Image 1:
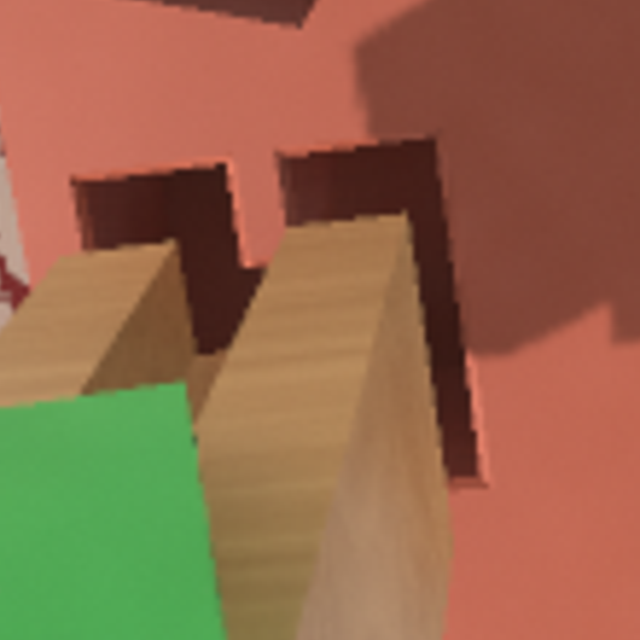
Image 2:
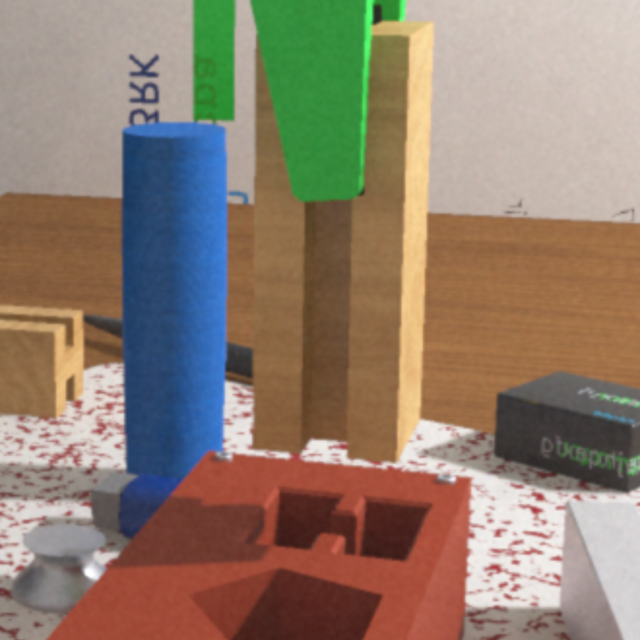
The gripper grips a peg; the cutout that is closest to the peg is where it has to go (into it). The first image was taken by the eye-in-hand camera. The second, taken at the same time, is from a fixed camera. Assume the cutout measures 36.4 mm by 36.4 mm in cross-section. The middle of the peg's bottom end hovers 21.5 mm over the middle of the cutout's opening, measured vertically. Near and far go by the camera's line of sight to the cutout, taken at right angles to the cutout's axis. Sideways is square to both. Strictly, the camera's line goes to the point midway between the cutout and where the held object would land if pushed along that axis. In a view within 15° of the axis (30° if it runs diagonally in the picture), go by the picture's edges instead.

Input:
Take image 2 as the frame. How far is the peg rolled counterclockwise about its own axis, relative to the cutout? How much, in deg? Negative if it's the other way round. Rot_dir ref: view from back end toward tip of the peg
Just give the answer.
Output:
0

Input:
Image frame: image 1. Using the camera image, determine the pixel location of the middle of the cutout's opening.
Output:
[282, 332]

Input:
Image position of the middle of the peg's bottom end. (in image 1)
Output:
[259, 401]

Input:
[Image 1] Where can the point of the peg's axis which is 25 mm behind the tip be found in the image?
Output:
[220, 501]

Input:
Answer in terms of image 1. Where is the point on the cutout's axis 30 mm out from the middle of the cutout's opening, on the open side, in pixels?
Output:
[241, 434]

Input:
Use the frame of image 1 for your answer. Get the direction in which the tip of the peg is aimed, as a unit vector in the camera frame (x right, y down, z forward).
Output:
[0.08, -0.33, 0.94]

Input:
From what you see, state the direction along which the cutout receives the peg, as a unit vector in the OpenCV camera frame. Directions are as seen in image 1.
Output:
[0.08, -0.33, 0.94]

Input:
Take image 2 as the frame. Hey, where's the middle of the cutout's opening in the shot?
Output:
[337, 521]

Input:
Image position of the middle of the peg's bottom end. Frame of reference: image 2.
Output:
[338, 434]

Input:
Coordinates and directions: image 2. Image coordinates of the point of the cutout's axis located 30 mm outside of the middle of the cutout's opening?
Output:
[341, 399]

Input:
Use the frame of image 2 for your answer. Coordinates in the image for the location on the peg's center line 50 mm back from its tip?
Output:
[342, 221]

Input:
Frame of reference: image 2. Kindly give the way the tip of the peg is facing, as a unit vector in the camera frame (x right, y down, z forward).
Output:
[0.03, 0.96, 0.27]

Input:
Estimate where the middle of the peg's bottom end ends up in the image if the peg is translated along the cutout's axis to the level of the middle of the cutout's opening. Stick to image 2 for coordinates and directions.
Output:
[335, 521]

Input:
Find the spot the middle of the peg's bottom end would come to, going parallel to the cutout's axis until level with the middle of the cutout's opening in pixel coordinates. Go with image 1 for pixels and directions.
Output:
[287, 331]
